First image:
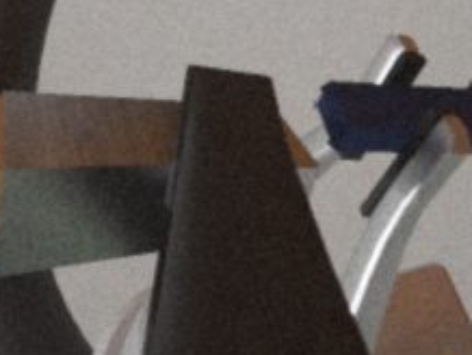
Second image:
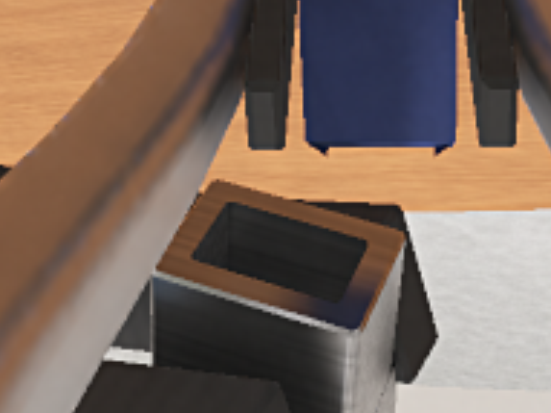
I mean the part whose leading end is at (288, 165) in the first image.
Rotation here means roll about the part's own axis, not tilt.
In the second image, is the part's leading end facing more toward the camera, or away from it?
toward
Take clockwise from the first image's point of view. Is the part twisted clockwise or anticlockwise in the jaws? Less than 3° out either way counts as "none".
clockwise
